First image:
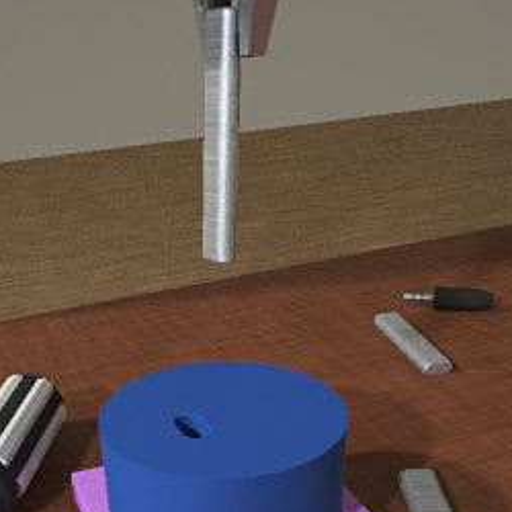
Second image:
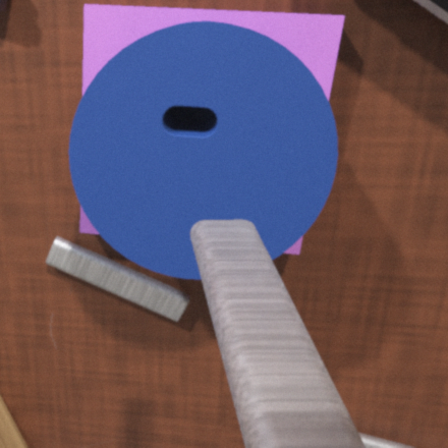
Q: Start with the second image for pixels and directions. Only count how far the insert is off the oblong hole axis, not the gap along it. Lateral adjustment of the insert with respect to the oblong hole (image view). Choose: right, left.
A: Left
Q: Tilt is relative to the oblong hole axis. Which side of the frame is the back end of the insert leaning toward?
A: Right
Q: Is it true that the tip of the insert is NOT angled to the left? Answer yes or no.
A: no
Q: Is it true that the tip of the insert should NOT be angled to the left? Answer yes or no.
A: yes
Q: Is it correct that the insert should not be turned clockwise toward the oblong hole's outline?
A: No
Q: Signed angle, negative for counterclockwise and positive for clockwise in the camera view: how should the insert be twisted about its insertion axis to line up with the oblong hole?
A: 2°
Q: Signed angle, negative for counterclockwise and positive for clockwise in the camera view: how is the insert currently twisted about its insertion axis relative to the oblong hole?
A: -2°
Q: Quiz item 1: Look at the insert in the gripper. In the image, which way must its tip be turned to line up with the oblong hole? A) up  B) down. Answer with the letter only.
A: B
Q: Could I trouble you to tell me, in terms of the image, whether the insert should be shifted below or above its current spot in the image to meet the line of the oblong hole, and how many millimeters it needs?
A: Above, 12.3 mm
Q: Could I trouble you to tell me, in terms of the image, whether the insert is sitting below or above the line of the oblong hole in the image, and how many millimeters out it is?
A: Below, 12.3 mm
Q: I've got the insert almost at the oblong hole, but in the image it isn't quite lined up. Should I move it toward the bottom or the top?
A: top
